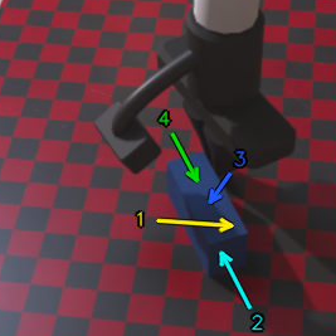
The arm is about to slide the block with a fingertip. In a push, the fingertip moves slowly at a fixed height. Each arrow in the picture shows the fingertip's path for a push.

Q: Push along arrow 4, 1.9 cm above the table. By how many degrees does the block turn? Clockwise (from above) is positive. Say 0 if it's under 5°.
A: 0
